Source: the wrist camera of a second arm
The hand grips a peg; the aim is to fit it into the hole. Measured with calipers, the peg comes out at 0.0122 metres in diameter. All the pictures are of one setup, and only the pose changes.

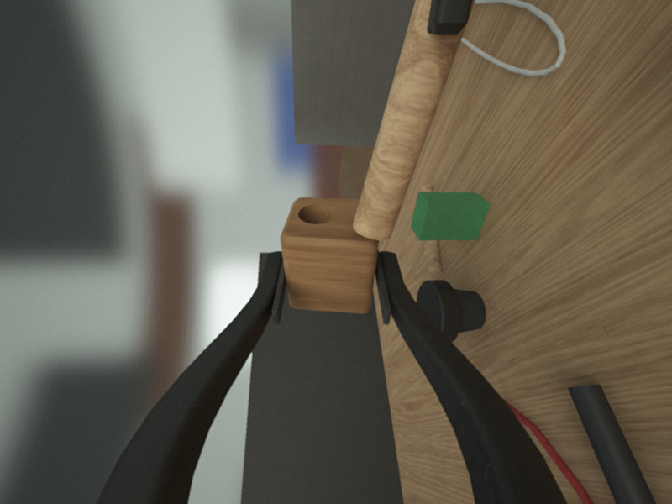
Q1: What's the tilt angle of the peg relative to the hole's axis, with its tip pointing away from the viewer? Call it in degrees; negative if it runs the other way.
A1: -9.3
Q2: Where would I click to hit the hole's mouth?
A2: (316, 213)
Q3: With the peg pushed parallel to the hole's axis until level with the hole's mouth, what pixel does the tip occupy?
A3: (371, 234)
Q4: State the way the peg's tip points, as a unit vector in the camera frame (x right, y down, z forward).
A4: [-0.21, 0.84, 0.50]

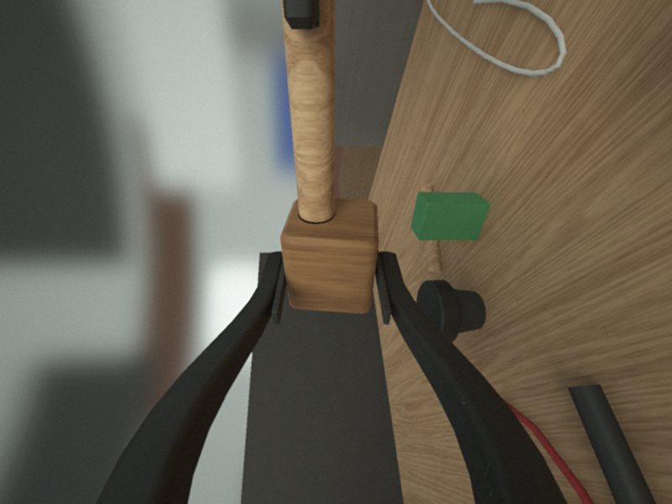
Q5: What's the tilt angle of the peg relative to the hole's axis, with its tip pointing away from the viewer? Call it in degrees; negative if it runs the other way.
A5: -0.2
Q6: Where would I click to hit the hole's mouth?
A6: (316, 213)
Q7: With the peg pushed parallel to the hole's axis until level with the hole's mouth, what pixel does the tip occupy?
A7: (316, 213)
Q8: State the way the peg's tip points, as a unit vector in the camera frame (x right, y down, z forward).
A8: [0.00, 0.77, 0.64]

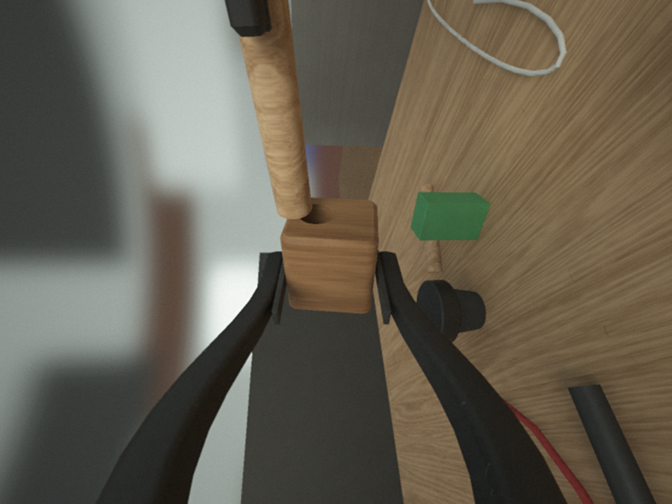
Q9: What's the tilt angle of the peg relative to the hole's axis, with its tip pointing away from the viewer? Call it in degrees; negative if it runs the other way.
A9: 4.7
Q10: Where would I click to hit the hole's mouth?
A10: (316, 213)
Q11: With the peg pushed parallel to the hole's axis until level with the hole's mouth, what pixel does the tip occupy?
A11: (294, 210)
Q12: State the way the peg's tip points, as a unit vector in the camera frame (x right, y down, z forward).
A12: [0.05, 0.71, 0.70]

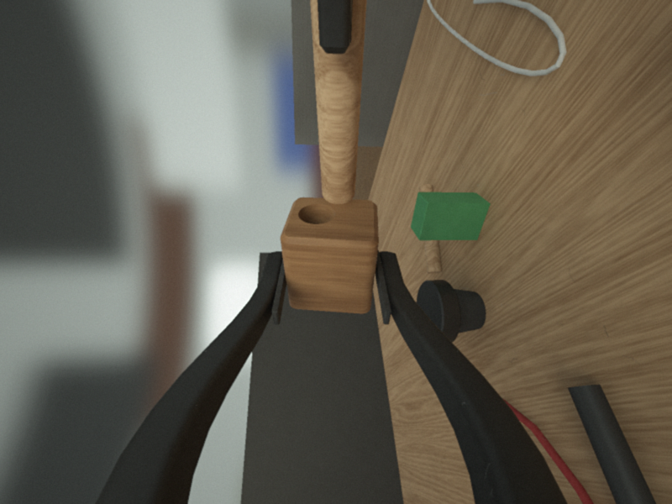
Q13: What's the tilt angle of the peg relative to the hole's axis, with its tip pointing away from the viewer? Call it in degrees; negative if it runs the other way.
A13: 15.3
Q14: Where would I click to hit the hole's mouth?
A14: (316, 213)
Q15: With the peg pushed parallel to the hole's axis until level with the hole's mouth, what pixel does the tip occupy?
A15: (338, 196)
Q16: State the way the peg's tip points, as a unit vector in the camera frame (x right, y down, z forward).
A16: [0.02, 0.57, 0.82]

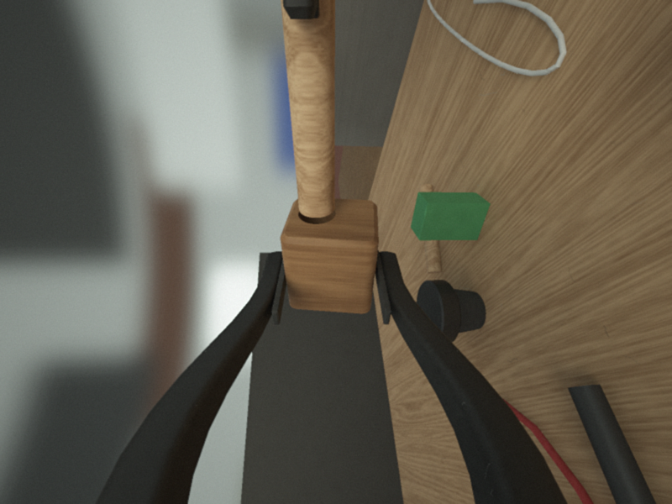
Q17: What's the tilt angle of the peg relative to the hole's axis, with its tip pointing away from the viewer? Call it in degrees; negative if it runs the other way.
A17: 0.0
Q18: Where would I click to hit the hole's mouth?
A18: (316, 213)
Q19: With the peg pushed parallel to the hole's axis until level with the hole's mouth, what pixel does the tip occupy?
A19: (317, 213)
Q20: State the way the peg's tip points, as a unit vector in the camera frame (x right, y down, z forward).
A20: [0.00, 0.77, 0.64]

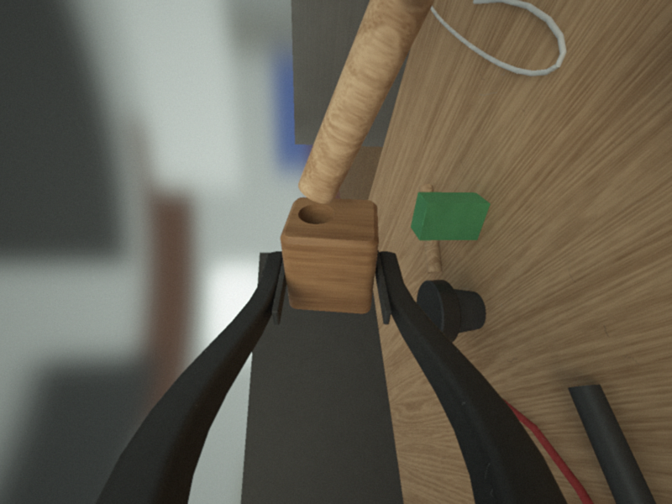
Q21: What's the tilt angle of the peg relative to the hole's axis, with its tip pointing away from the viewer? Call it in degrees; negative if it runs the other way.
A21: 4.6
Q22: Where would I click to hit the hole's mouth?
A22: (316, 213)
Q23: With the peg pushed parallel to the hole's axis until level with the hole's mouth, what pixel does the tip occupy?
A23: (317, 219)
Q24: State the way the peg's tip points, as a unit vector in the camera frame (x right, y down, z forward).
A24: [-0.39, 0.67, 0.63]

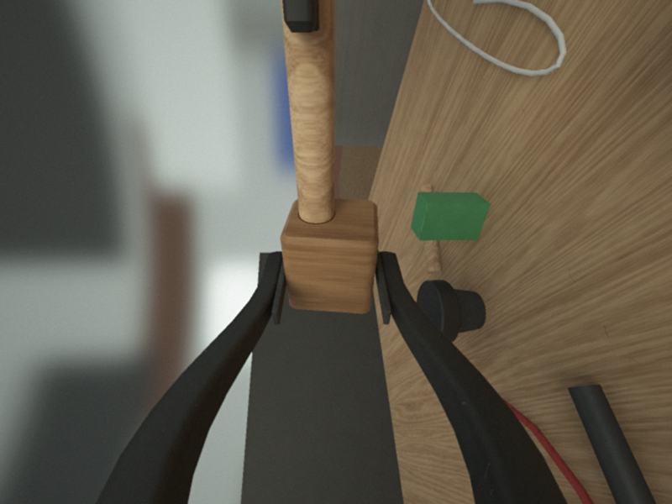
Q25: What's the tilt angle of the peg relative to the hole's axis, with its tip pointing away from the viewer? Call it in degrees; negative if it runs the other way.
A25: 0.0
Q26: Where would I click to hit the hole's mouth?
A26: (316, 213)
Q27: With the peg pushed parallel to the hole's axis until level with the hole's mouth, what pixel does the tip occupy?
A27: (316, 213)
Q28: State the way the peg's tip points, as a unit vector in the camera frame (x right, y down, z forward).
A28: [0.00, 0.77, 0.64]

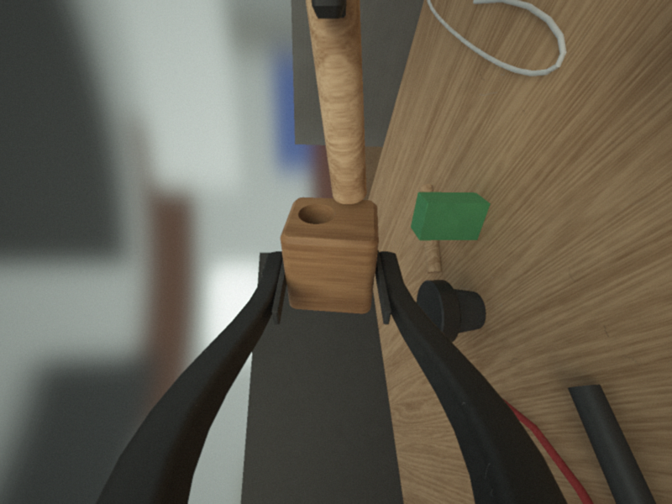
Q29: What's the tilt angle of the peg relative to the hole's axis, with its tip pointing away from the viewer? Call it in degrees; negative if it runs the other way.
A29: 7.8
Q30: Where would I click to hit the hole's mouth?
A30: (316, 213)
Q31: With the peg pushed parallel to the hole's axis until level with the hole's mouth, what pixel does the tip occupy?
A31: (349, 201)
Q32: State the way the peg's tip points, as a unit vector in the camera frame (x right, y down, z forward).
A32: [0.11, 0.67, 0.73]
